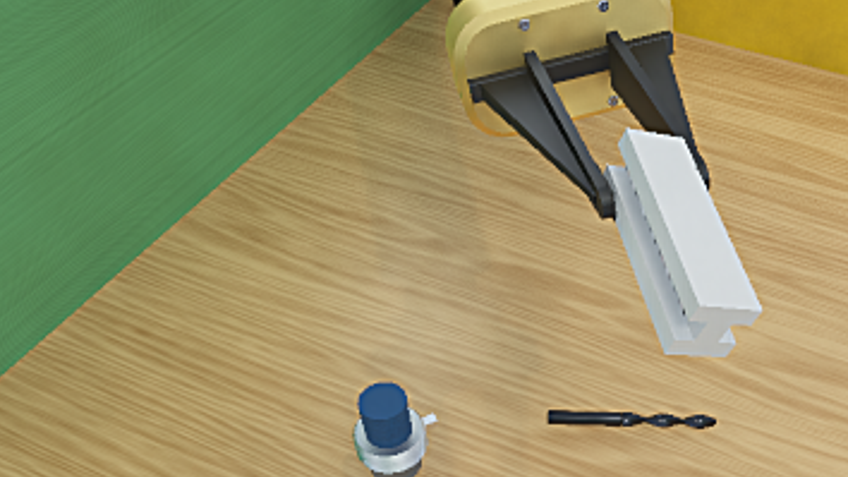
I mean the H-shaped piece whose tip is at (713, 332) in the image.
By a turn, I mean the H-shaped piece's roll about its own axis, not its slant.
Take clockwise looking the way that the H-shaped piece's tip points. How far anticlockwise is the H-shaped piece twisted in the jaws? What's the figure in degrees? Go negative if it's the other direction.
26

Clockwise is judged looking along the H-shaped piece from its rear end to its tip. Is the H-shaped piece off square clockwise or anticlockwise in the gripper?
anticlockwise

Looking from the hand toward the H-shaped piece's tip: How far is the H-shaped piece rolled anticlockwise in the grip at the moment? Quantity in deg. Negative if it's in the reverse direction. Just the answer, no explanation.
26
